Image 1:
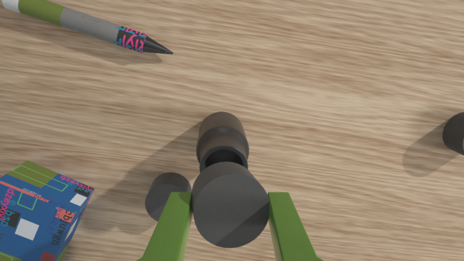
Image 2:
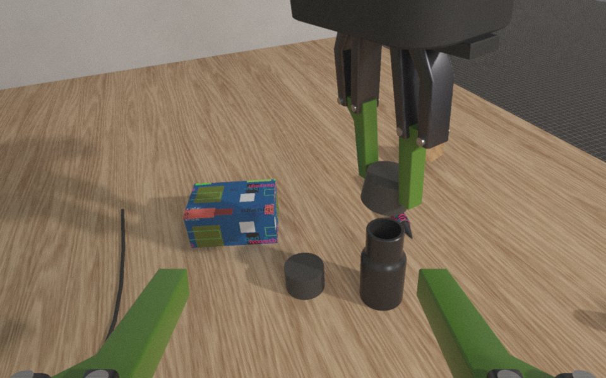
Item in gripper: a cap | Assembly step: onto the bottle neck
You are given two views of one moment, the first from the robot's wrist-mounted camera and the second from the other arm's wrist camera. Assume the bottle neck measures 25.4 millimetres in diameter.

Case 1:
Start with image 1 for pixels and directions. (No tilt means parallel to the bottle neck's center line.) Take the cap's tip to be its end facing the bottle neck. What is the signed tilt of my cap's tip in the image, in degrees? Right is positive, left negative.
-7°
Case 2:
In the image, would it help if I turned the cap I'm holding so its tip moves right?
Yes
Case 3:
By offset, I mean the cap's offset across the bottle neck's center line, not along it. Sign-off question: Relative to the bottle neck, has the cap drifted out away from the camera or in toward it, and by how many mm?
Out away from the camera, 2 mm
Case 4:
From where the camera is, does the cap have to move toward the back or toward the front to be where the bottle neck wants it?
front
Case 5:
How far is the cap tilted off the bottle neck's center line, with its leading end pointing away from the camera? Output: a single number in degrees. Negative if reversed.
8
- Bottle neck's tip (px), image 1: (223, 168)
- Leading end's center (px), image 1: (224, 194)
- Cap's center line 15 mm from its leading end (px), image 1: (230, 206)
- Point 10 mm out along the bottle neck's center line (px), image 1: (224, 176)
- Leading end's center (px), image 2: (383, 200)
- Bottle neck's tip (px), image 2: (385, 228)
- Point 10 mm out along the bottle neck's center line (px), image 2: (386, 217)
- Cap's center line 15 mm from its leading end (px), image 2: (389, 181)
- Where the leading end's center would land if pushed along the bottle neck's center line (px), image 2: (382, 230)
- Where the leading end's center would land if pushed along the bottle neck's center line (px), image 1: (223, 172)
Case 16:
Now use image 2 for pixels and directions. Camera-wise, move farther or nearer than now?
Farther
